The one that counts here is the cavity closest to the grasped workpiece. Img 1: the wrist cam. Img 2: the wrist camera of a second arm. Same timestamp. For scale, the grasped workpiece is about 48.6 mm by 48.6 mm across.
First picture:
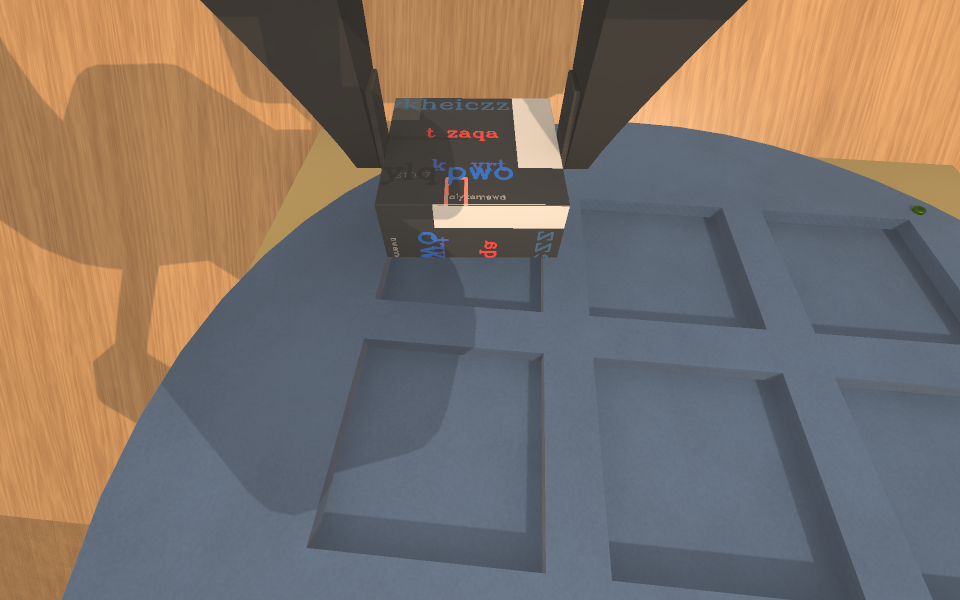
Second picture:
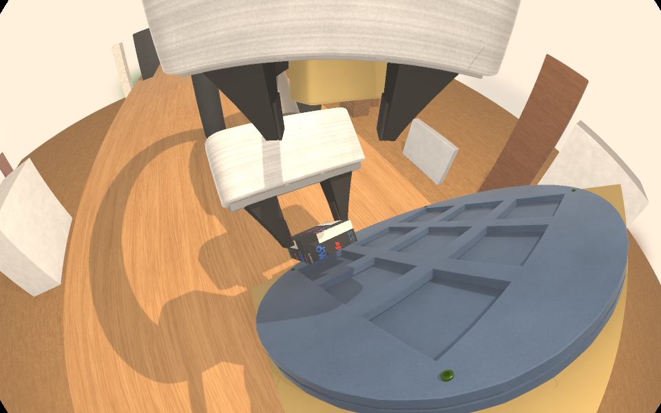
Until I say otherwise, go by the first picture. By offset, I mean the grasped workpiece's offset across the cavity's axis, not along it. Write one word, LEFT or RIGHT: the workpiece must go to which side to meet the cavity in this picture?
LEFT
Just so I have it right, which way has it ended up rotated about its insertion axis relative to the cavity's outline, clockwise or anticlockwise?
Anticlockwise
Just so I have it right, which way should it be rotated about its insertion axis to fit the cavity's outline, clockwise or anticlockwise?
Clockwise
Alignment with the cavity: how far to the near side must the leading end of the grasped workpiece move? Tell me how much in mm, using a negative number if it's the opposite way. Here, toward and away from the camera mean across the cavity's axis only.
+8
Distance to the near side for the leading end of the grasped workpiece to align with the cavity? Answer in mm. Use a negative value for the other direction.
+8
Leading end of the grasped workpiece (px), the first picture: (472, 199)
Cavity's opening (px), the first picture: (466, 242)
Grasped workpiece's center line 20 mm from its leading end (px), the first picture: (472, 146)
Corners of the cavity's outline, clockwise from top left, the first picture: (405, 186), (542, 195), (543, 312), (374, 299)
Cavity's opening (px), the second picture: (329, 263)
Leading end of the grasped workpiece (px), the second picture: (322, 250)
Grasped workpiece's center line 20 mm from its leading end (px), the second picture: (315, 230)
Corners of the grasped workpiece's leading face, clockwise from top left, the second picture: (291, 258), (332, 239), (357, 240), (309, 264)
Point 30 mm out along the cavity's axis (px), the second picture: (317, 232)
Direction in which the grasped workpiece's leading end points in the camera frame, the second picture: [0.33, 0.94, 0.06]
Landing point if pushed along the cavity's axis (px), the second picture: (326, 261)
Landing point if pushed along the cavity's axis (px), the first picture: (472, 224)
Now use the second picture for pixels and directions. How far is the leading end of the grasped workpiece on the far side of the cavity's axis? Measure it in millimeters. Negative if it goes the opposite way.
+8
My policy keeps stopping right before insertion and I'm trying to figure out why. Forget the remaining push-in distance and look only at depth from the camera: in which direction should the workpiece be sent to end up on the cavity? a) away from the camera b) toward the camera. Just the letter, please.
b
